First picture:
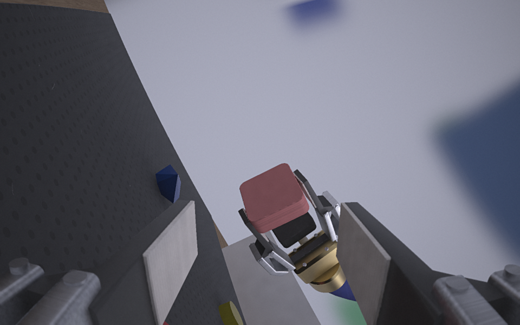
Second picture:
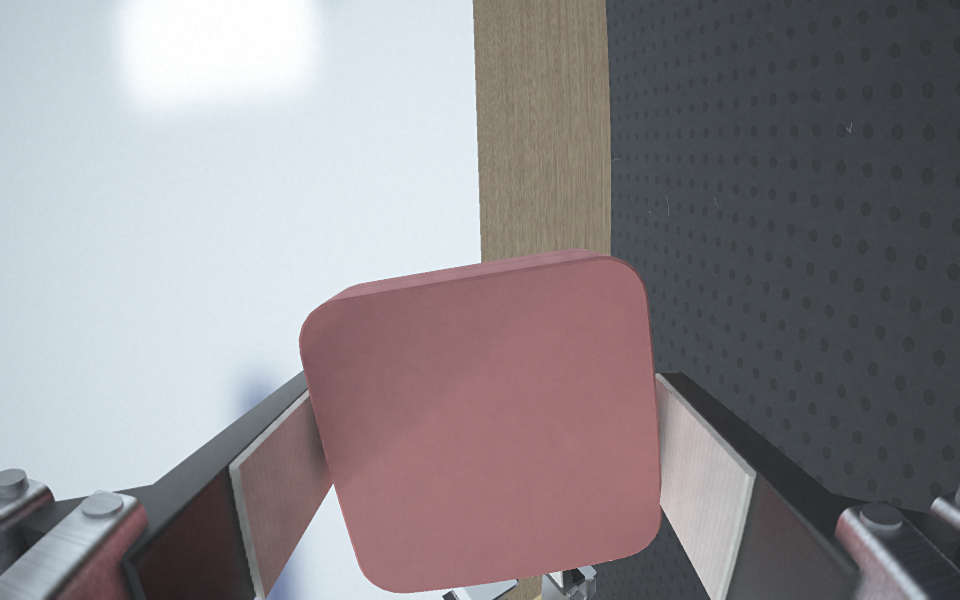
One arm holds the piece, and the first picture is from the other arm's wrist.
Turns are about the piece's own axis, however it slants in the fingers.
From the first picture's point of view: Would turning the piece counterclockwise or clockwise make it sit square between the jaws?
Counterclockwise
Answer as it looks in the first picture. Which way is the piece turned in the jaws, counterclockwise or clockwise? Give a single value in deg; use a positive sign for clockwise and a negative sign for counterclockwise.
9.6
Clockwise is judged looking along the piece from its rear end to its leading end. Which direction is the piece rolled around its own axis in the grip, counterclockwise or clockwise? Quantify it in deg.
Counterclockwise, 9.6°
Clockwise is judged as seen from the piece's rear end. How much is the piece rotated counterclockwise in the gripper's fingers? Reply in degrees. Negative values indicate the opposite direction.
9.6
